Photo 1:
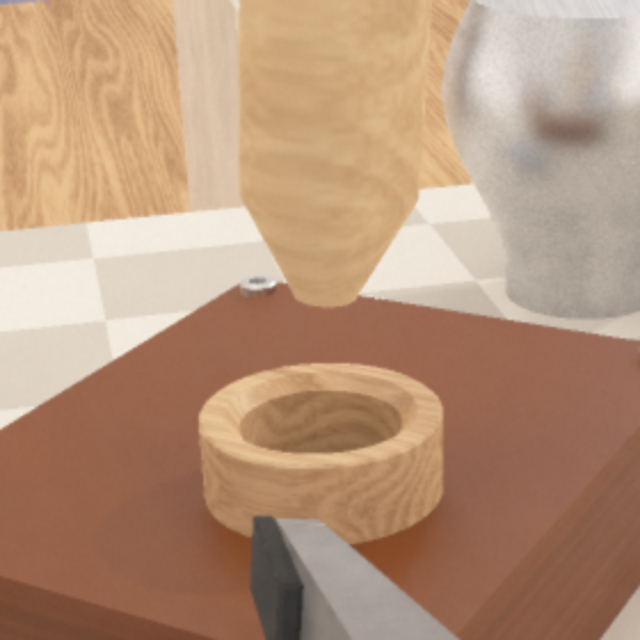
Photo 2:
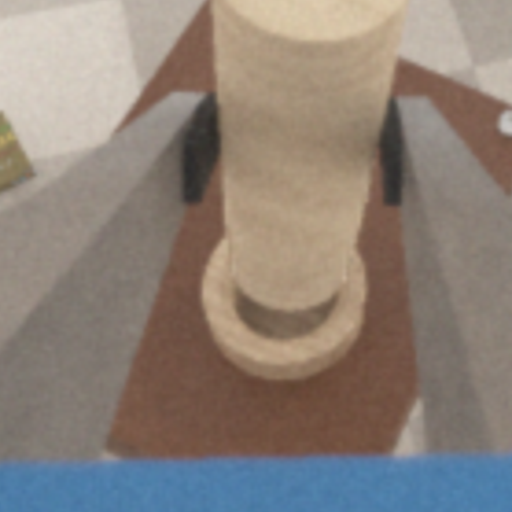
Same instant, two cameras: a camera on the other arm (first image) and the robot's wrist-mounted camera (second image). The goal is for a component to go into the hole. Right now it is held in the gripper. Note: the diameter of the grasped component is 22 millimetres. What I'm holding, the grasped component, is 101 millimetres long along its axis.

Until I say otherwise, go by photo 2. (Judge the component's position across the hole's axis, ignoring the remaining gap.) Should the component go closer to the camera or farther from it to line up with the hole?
Farther
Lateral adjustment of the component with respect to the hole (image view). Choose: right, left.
Left
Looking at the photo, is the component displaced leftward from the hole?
No
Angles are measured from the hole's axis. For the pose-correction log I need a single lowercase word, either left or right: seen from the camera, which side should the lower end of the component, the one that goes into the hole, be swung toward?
right
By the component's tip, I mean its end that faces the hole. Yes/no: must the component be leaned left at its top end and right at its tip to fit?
yes
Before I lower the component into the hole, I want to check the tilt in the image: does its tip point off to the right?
No
